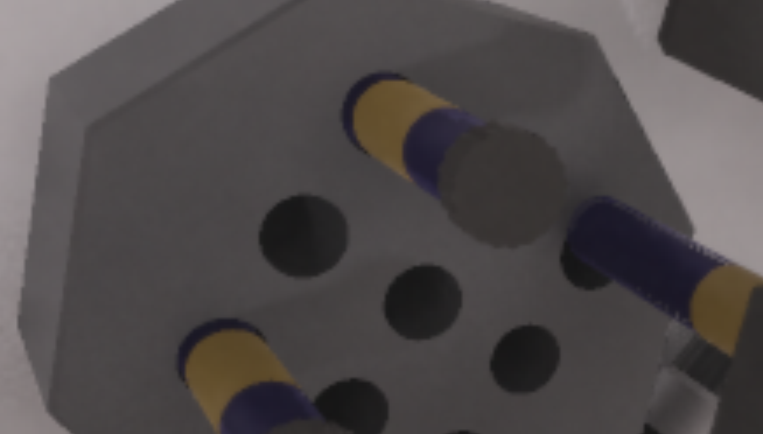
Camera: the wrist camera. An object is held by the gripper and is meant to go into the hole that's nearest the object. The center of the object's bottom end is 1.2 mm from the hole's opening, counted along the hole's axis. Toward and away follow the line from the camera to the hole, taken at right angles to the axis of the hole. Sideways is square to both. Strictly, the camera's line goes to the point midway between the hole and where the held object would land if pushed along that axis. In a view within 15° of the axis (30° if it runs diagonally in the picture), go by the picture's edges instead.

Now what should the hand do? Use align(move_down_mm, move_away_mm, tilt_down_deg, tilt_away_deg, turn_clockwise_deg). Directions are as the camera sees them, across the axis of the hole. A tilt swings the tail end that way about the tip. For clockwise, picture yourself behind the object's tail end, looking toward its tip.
align(4.3, 3.1, 0, 0, 0)

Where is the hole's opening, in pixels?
[594, 254]

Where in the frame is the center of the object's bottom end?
[596, 228]

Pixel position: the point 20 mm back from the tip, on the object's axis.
[651, 260]

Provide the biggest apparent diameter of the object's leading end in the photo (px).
63

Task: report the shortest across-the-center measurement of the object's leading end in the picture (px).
54

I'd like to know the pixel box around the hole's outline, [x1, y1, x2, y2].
[560, 218, 627, 289]

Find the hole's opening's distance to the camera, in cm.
22.9 cm

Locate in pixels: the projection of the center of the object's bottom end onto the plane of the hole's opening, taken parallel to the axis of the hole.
[593, 226]

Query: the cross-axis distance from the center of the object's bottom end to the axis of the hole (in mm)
5
